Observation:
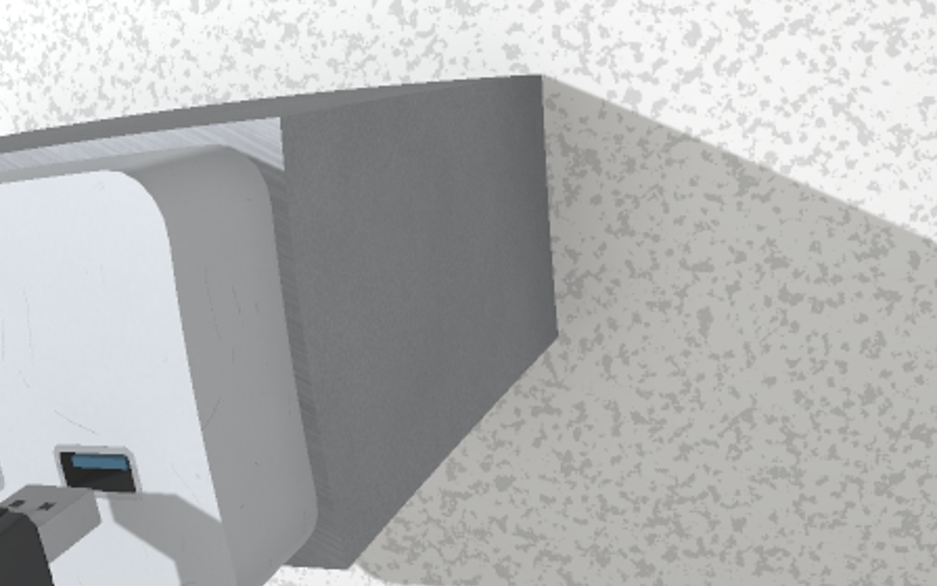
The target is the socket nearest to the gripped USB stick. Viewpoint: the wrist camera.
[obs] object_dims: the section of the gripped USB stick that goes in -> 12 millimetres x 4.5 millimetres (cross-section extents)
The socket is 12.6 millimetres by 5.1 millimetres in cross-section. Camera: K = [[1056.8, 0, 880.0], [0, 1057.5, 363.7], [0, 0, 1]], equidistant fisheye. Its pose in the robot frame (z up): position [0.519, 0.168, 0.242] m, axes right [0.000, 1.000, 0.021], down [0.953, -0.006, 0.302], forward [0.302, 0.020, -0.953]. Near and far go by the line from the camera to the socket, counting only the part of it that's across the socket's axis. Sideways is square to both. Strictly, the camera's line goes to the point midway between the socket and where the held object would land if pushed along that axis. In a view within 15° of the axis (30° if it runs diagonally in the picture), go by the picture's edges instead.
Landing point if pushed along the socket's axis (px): (98, 479)
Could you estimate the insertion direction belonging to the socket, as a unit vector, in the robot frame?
[0.00, 0.00, -1.00]
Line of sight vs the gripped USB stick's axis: 50°
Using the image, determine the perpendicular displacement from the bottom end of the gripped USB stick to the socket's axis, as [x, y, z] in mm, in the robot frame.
[-0.9, 0.0, 0.0]
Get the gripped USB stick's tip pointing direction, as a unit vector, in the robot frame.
[-0.01, 0.01, -1.00]
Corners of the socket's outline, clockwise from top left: (58, 451), (128, 454), (137, 493), (67, 489)
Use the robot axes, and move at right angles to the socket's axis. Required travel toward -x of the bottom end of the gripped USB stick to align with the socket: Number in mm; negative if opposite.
0.9
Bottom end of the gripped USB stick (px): (64, 502)
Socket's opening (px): (96, 472)
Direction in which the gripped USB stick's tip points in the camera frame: [-0.02, -0.31, 0.95]
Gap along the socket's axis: 7.3 mm
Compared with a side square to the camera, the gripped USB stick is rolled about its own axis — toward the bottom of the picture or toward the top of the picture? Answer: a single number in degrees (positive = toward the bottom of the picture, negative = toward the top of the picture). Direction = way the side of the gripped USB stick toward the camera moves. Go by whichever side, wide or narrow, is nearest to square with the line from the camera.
26
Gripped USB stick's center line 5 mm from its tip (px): (40, 520)
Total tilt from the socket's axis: 1°
